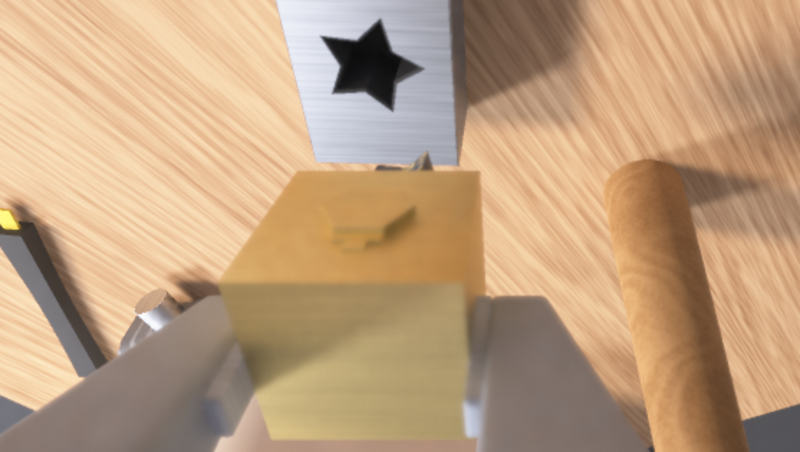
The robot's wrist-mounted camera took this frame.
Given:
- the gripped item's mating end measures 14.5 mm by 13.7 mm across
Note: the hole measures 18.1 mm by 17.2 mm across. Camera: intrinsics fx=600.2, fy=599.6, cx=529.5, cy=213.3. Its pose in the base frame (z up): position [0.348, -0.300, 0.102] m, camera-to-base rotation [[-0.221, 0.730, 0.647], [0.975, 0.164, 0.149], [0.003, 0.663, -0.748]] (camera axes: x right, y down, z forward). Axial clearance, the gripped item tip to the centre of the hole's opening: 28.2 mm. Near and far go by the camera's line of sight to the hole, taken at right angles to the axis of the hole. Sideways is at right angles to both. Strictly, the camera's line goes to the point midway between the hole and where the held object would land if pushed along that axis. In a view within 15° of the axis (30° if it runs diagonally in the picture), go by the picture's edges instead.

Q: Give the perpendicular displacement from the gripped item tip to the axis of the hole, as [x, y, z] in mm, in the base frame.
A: [-4.5, -13.5, 0.0]
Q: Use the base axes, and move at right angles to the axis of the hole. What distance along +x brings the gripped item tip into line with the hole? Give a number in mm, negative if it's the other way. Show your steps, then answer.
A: Move right ≈ -14.0 mm, along [0.17, 0.99, 0.00]
Move to the far side ≈ -2.2 mm, along [0.99, -0.17, 0.00]
x: -14.0 × 0.17 + -2.2 × 0.99 = -4.6 mm
Answer: -4.6
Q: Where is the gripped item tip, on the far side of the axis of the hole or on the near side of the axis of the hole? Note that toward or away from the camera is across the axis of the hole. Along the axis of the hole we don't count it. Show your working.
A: Tip at (417, 187), hole at (370, 67)
Gap along the axis ≈ 28.2 mm
Pushed straight in, it lands at (436, 100)
Its miss has a component of 9.3 px to the far side
Scale that way ≈ 4.33 px/mm
Offset = 9.3 / 4.33 = 2.1 mm
Answer: far side
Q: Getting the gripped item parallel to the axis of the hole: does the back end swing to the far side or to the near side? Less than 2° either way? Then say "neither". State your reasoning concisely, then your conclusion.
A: Tip at (417, 187)
30 mm back along its center line: (379, 303)
If it were straight, that would be at (386, 332)
The difference has a component of 23.5 px to the near side
At about 4.91 px/mm, that's 23.5 / 4.91 = 4.8 mm
Its back end leans asin(4.8 / 30) = 9° that way, so its tip points to the far side
Answer: far side
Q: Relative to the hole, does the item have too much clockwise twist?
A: No.
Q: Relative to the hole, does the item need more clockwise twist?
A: Yes.
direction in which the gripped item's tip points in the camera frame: [0.00, -0.52, 0.85]
